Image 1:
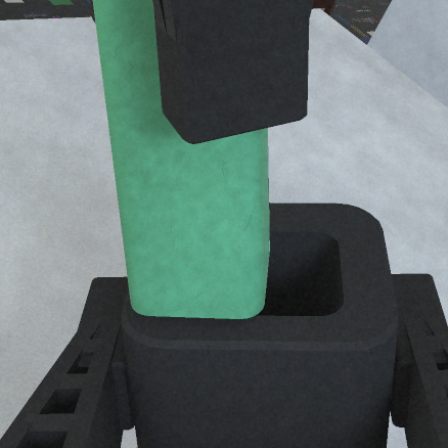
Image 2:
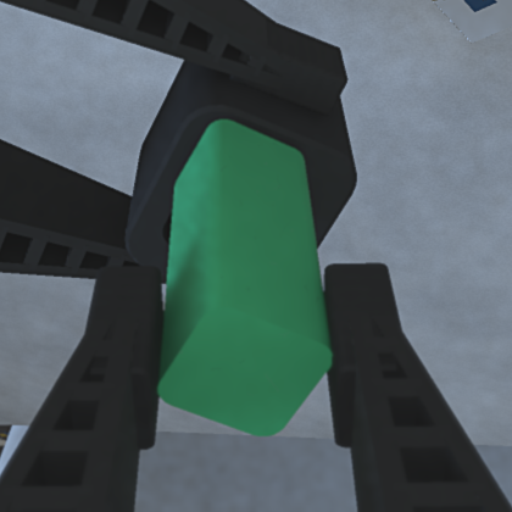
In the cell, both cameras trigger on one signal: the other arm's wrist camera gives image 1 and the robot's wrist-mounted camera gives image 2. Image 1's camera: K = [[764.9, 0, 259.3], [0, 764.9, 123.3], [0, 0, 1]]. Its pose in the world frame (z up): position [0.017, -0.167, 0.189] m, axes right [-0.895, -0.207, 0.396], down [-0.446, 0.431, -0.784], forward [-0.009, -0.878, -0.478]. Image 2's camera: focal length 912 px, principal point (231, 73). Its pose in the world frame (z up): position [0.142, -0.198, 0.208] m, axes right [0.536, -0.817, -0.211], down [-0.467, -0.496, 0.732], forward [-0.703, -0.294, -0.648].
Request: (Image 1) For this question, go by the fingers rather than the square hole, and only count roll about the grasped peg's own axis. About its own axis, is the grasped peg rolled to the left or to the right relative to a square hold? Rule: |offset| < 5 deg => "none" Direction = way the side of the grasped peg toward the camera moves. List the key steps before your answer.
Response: Across its leading end, its midline runs from (140, 271) to (267, 275)
Square in the fingers, that would run from (141, 291) to (261, 256)
So it's rolled about 29° to the left
Answer: Left

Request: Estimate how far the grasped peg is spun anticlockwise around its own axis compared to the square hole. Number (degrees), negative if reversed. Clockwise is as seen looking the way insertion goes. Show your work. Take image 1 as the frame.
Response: Across its leading end, its midline runs from (140, 271) to (267, 275)
Matched to the square hole, that would run from (139, 273) to (267, 273)
So it's rolled about 2° clockwise
Answer: -2

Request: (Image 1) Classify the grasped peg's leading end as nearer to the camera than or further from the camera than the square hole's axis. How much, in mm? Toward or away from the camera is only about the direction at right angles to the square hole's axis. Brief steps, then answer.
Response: Image 1: leading end at (203, 273), square hole at (275, 270)
Image 2: leading end at (239, 175), square hole at (225, 219)
Let g be the gap along the axis, d the offset away from image 1's camera, and s the offset to the right in image 1
s ≈ -11.2 mm
In image 1 it looks -0.5 mm out along the axis: 0.78 g + 0.63 d + 0.04 s = -0.5
In image 2 it looks 2.4 mm across the axis (right is positive): 0.94 d - 0.34 s = 2.4
Solving: g = 1.1 mm, d = -1.5 mm
Answer: Nearer, 1.5 mm
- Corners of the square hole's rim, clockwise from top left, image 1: (215, 230), (337, 231), (345, 316), (204, 314)
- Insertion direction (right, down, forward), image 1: [0.01, 0.88, 0.47]
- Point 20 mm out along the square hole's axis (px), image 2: (224, 288)
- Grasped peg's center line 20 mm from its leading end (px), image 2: (240, 241)
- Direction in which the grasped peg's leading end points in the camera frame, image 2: [-0.01, -0.46, 0.89]
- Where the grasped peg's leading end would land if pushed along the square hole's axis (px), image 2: (239, 171)
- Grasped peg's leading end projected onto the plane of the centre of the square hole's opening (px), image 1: (203, 279)
